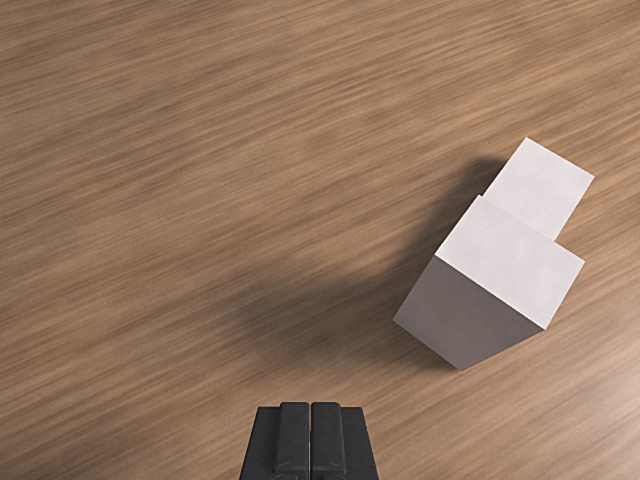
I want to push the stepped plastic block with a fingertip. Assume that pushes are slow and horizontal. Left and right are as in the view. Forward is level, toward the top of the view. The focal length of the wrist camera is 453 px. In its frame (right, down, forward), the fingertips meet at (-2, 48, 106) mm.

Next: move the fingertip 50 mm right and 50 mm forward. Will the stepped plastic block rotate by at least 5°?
No.

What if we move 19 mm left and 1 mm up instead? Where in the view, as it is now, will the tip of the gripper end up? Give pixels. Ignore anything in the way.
(227, 445)
